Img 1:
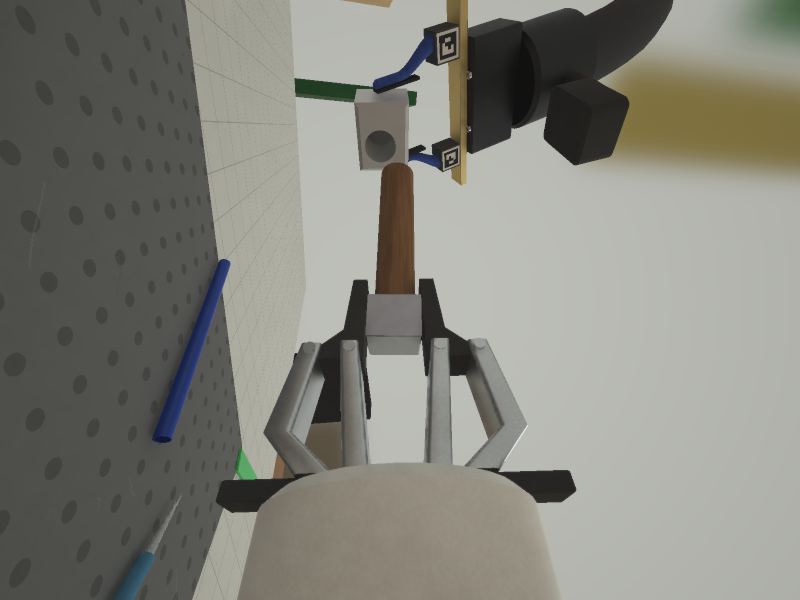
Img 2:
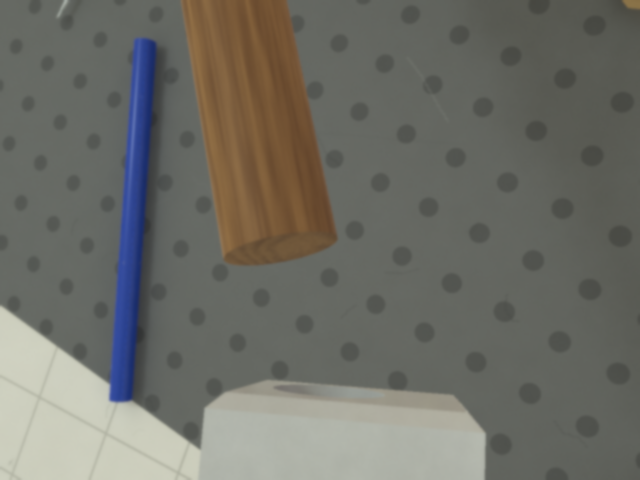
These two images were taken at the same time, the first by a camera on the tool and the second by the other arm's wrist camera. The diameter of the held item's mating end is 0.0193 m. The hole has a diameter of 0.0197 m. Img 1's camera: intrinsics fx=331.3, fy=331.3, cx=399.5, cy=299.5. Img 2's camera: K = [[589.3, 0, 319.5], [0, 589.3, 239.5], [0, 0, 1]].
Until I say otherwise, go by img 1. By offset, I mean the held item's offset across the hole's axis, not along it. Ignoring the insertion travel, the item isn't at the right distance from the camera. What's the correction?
Bring it closer to the camera.
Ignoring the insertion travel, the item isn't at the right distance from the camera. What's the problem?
It's too far from the camera.
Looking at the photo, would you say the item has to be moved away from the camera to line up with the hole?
No
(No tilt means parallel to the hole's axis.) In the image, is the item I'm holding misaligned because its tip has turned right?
Yes
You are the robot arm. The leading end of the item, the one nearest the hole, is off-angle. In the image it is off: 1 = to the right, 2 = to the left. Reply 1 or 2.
1
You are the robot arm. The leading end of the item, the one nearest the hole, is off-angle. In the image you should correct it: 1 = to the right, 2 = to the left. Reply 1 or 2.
2
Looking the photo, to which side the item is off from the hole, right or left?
Right
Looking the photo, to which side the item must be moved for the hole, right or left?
Left
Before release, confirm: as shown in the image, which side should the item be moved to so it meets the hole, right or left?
Left
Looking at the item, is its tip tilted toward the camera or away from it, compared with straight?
toward
